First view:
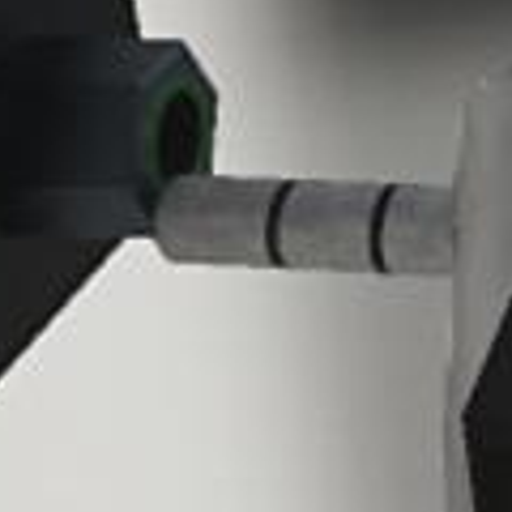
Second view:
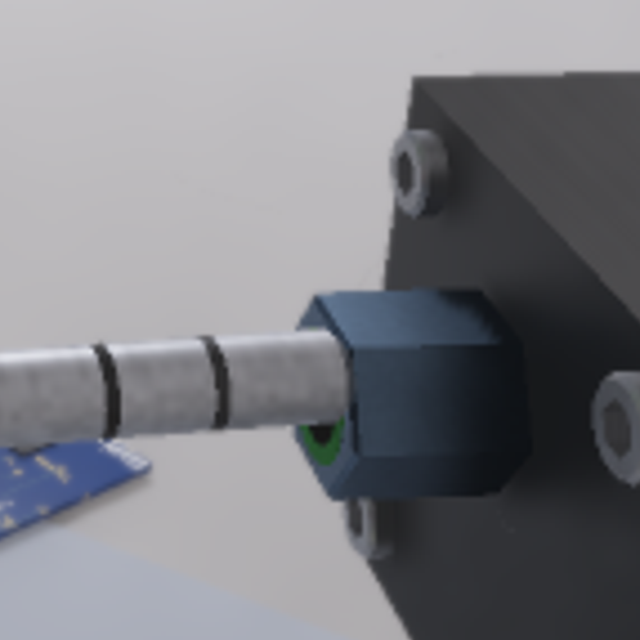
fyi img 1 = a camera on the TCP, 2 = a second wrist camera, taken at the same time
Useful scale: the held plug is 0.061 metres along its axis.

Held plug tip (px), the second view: (340, 374)
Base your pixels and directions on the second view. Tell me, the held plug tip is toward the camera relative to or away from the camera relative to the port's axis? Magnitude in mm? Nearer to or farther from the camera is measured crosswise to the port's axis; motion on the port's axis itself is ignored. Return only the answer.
Toward, 5.7 mm
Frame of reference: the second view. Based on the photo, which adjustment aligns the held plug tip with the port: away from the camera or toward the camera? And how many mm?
Away, 5.7 mm
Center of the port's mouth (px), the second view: (318, 395)
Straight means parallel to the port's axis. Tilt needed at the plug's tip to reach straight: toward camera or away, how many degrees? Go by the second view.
Toward, 3°
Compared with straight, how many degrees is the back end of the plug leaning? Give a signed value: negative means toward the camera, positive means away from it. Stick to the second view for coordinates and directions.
-3°
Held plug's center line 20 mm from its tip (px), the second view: (55, 394)
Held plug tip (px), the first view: (167, 218)
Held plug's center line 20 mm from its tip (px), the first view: (435, 230)
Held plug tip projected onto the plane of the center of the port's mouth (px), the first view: (163, 218)
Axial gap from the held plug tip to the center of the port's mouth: 0.3 mm
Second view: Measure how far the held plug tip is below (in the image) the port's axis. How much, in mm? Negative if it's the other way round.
-1.4
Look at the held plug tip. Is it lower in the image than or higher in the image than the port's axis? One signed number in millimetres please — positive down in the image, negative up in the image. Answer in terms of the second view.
-1.4
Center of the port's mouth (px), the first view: (179, 137)
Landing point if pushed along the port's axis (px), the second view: (345, 374)
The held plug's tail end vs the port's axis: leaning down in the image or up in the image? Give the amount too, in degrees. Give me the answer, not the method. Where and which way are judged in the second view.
Down, 2°
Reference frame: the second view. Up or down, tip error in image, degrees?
Up 2°
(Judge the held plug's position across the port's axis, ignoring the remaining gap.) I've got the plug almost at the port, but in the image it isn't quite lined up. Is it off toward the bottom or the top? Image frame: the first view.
bottom
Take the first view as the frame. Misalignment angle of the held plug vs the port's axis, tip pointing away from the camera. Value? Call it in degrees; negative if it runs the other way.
3
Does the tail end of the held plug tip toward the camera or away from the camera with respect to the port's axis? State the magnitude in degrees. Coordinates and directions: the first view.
Toward, 3°
